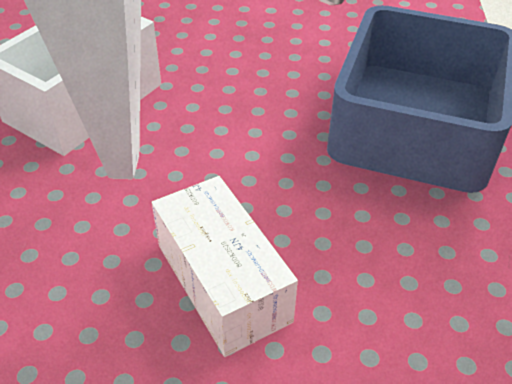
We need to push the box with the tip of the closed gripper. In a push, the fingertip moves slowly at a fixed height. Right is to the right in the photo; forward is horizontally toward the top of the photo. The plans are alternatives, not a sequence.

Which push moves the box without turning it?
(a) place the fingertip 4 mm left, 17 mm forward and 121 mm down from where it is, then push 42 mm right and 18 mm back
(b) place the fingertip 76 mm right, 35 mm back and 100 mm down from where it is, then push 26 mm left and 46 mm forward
(b)

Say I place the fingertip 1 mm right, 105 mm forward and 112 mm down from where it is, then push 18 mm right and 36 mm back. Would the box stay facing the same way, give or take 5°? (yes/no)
yes

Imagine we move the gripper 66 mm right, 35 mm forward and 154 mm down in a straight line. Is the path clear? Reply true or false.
false
